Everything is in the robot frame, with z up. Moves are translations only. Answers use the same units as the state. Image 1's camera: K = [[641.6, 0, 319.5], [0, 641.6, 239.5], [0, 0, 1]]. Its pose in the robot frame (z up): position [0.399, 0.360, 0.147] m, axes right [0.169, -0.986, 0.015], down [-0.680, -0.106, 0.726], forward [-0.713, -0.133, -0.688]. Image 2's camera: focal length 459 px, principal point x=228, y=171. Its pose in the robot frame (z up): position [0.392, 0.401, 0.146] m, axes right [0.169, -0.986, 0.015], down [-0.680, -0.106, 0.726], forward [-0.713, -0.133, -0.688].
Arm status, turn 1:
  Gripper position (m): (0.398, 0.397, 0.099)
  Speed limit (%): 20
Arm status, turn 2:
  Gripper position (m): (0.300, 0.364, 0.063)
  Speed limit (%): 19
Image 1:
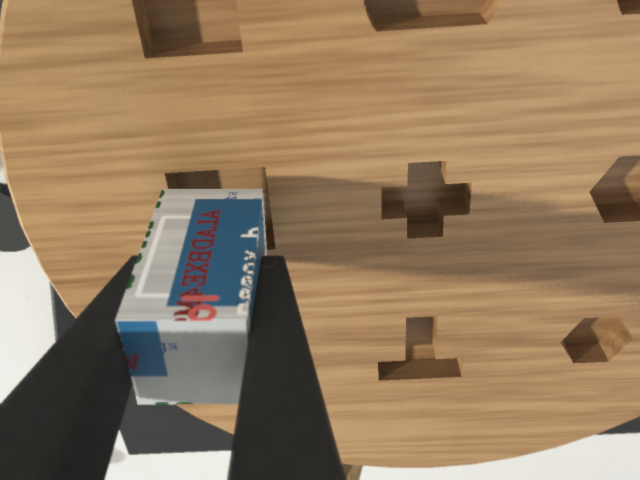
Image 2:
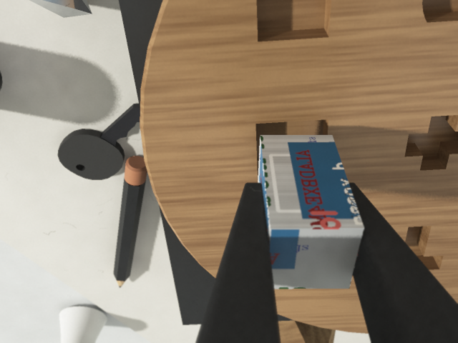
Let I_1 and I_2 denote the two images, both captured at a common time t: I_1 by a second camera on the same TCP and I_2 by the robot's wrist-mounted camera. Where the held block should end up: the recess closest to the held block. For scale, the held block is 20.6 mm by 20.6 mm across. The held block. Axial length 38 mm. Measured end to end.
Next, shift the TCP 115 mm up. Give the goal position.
(0.300, 0.364, 0.178)
